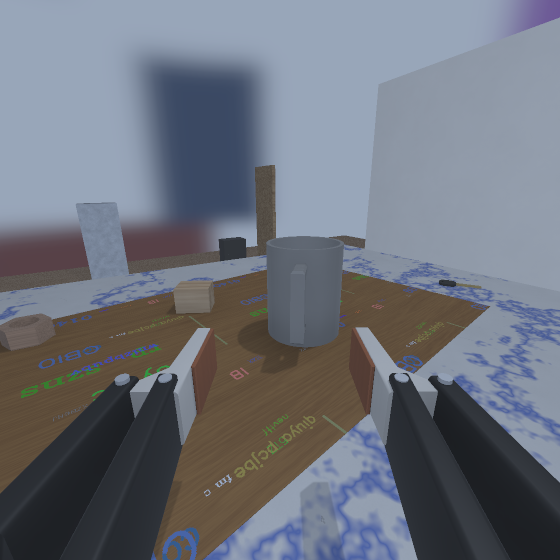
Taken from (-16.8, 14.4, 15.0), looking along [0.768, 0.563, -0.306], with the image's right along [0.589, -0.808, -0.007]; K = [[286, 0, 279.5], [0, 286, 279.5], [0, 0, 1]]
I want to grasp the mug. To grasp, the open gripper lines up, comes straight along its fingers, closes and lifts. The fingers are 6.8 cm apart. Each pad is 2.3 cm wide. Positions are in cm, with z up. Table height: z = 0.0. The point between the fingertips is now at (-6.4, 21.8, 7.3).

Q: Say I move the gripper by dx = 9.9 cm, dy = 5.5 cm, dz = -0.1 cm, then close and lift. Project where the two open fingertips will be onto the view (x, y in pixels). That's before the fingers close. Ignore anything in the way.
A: (258, 281) and (336, 280)

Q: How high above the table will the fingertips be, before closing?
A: 7.2 cm

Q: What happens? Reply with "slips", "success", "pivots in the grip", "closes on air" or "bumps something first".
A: success
